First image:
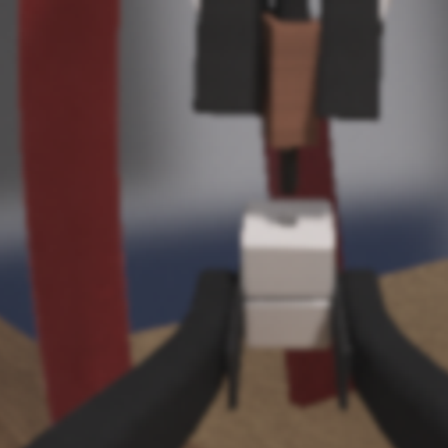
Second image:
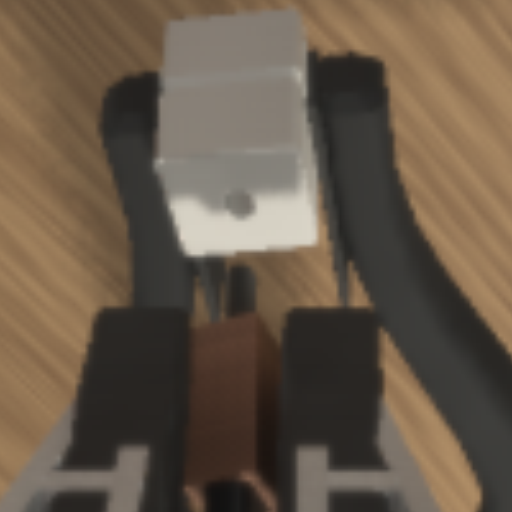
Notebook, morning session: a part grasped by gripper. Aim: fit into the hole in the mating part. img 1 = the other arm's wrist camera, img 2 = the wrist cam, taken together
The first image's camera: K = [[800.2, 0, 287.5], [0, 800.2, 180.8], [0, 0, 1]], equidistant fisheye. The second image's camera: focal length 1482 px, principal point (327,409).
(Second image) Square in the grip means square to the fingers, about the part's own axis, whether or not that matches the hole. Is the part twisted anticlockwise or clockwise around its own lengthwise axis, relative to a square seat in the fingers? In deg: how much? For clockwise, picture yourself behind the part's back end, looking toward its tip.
Hard to tell from this view: probably between 13° clockwise and 37° anticlockwise. I'd look again from closer, or from another side.
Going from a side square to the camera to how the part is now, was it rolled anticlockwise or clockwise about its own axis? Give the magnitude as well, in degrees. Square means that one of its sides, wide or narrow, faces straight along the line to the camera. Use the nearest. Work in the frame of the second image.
Unclear from this view: somewhere between 11° anticlockwise and 61° anticlockwise. A closer look or another angle would help.
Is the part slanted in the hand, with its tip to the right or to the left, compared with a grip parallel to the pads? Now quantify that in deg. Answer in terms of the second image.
Left, 1°
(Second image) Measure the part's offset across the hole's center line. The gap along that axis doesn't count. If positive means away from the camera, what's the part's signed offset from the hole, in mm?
+3.0 mm
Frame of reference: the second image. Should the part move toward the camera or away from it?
toward
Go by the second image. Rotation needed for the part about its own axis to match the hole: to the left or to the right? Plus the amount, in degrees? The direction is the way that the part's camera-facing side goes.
Hard to tell from this view: somewhere between 1° right and 51° right. I'd look again from closer, or from another side.
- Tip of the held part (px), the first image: (287,191)
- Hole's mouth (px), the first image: (288,221)
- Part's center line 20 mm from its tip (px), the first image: (290,80)
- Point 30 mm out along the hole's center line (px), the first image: (288,64)
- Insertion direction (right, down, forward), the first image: [0.00, 0.90, 0.43]
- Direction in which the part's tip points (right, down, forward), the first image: [-0.02, 0.92, 0.38]
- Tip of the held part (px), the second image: (241,275)
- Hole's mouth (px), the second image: (239,205)
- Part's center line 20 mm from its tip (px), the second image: (238,417)
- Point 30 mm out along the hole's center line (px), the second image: (231,426)
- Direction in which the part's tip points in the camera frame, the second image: [-0.01, -0.81, 0.59]
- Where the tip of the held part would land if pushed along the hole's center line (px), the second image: (243,222)
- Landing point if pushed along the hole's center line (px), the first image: (287,229)
